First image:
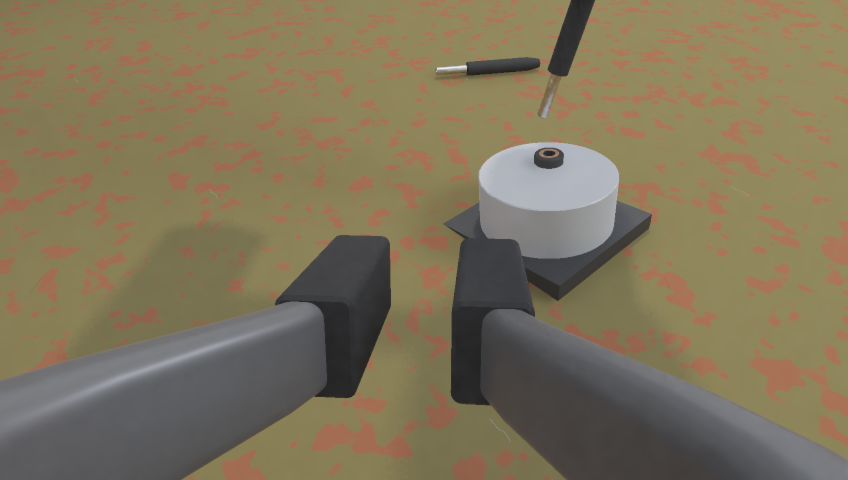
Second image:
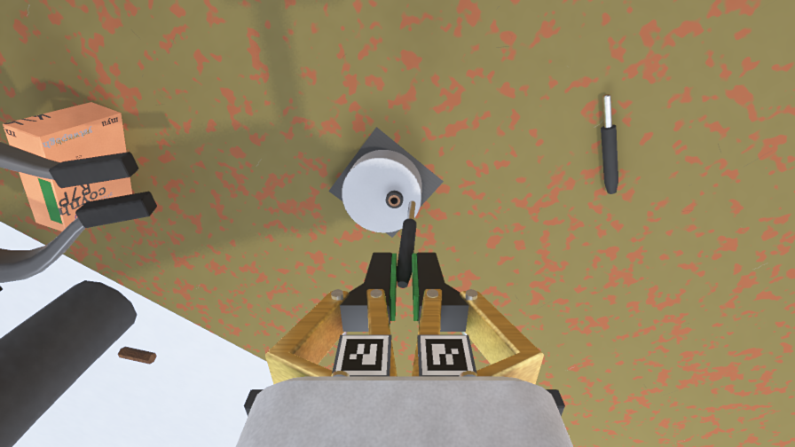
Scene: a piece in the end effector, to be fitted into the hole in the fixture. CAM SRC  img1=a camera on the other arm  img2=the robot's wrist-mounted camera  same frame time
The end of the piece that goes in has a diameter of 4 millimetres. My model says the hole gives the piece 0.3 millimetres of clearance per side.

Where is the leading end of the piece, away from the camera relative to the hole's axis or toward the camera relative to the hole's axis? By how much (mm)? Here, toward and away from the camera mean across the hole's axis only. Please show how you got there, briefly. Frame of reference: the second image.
The second image: tip at (412, 202), hole at (394, 200)
The first image: tip at (541, 116), hole at (549, 153)
Let g be the gap along the axis, d the offset away from the second image's camera, and s the offset to the right in the second image
s ≈ 10.9 mm
In the second image it looks -1.3 mm out along the axis: 0.39 g + 0.92 d - 0.06 s = -1.3
In the first image it looks 13.7 mm out along the axis: 0.89 g - 0.07 d + 0.46 s = 13.7
Solving: g = 9.4 mm, d = -4.7 mm
Answer: Toward, 4.7 mm
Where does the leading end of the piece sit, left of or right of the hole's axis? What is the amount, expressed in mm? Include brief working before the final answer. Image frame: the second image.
Tip at (412, 202), hole at (394, 200)
Gap along the axis ≈ 9.5 mm
Pushed straight in, it lands at (413, 196)
Its miss has a component of 17.9 px right
Scale that way ≈ 1.64 px/mm
Offset = 17.9 / 1.64 = 10.9 mm
Answer: Right, 10.9 mm
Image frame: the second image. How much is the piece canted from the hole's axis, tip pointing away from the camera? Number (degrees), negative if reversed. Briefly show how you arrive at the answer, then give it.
Tip at (412, 202)
50 mm back along its center line: (404, 268)
If it were straight, that would be at (407, 244)
The difference has a component of 26.5 px away from the camera
At about 1.84 px/mm, that's 26.5 / 1.84 = 14.4 mm
Its rear end leans asin(14.4 / 50) = 17° that way, so its tip points toward the camera
Answer: -17
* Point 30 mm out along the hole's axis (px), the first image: (551, 74)
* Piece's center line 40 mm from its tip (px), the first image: (579, 9)
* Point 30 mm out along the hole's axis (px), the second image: (389, 221)
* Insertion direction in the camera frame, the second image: [0.06, -0.45, 0.89]
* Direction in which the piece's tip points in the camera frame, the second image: [0.09, -0.69, 0.72]
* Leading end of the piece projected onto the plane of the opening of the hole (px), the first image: (541, 139)
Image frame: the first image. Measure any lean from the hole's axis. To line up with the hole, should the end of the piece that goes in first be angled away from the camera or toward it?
toward
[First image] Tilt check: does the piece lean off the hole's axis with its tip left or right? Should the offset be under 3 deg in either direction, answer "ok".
Left
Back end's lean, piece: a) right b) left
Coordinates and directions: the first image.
a
